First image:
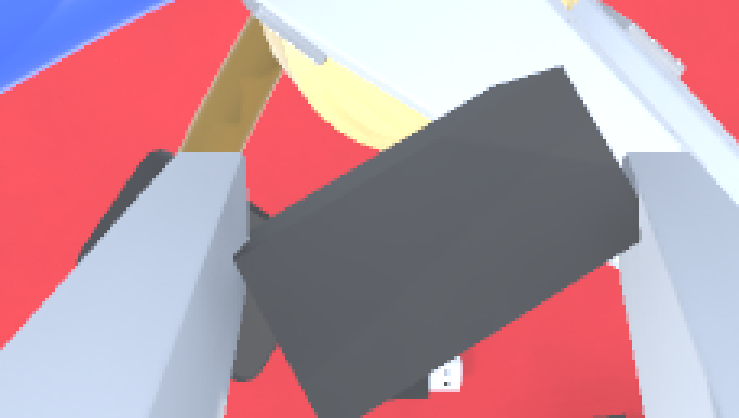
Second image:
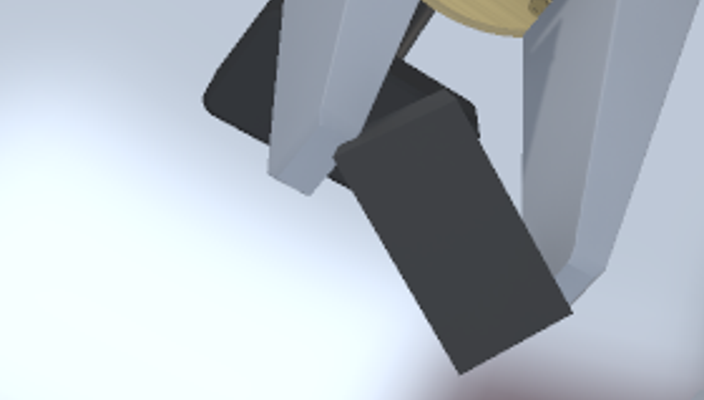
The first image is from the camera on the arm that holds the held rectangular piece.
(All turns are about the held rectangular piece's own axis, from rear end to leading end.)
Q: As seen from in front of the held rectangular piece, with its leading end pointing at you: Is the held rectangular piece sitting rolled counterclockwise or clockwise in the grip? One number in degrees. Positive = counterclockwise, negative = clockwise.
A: -30

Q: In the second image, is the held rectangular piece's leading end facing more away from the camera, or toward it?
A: Toward
